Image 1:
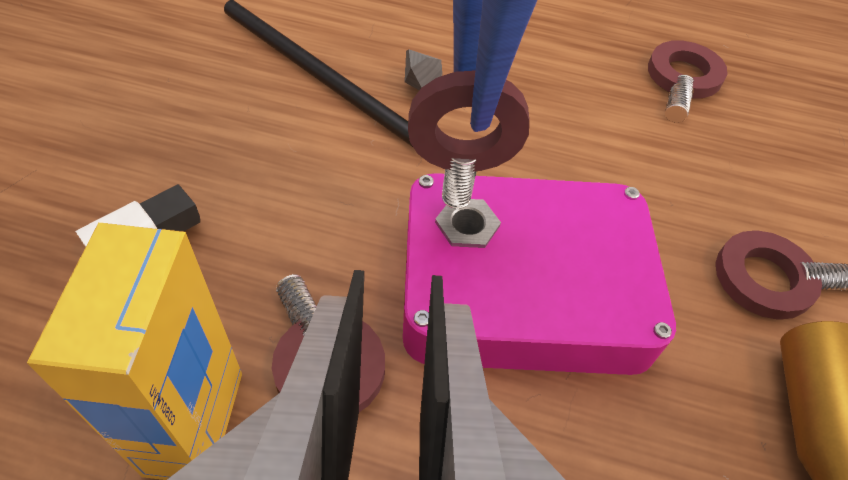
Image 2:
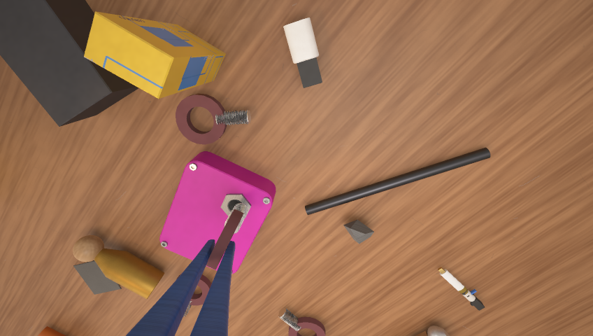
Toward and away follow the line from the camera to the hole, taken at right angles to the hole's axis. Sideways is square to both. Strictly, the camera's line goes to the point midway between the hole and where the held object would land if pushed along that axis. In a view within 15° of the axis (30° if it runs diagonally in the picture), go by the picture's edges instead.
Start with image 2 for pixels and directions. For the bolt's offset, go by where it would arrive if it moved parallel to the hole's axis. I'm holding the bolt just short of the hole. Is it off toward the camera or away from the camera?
It's off toward the camera.
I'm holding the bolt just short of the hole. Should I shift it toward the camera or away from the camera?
I should shift it away from the camera.
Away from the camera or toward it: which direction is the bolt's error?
Toward the camera.
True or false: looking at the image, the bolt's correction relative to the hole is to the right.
False
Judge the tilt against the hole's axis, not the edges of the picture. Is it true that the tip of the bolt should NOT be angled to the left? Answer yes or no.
no
